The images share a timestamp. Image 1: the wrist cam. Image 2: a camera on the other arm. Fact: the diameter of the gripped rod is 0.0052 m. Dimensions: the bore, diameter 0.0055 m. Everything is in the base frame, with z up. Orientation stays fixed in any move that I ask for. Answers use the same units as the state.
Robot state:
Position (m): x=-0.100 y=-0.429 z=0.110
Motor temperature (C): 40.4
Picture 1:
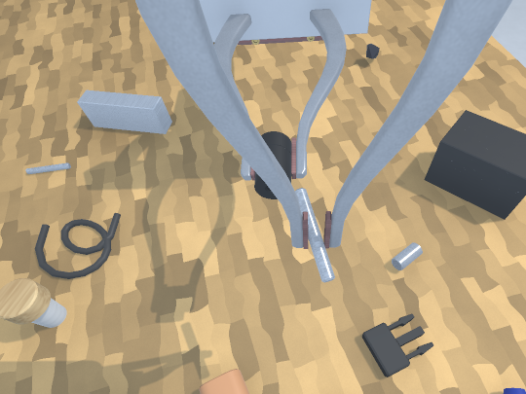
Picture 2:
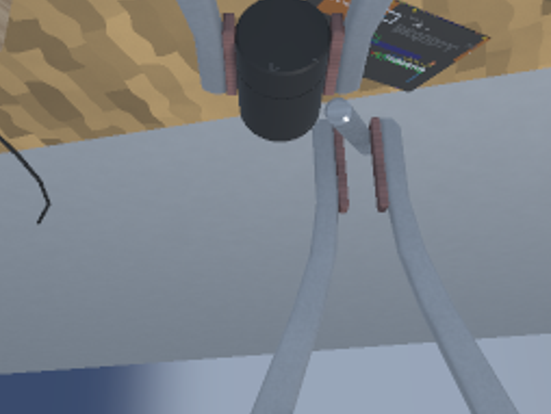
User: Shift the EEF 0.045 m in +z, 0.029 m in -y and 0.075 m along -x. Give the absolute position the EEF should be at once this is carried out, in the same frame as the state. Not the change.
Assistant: x=-0.175 y=-0.458 z=0.155
